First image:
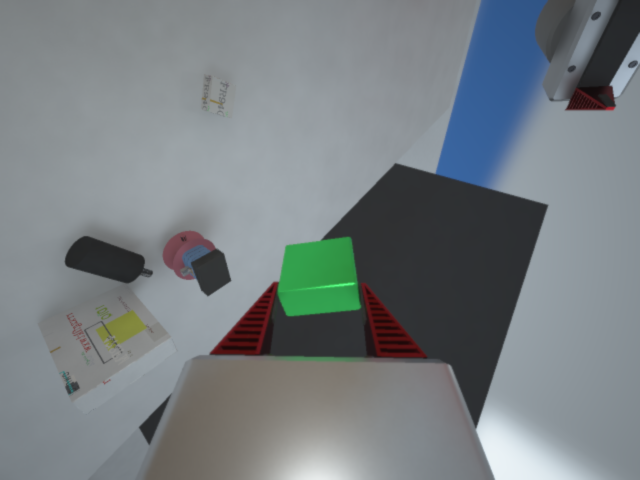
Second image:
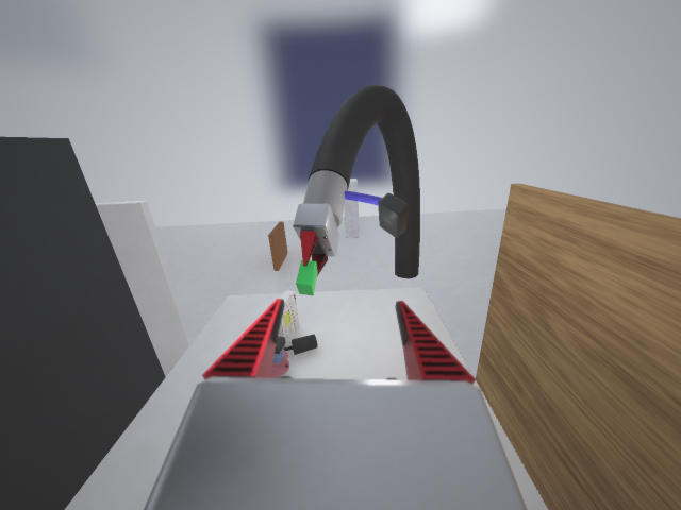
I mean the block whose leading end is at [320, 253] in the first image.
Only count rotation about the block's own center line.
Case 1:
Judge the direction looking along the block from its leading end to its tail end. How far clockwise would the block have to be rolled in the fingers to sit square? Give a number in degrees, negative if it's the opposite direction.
-10.6
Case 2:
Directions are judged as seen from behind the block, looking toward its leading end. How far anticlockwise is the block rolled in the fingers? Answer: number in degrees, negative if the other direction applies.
10.6
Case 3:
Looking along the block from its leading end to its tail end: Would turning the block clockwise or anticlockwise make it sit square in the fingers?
Anticlockwise
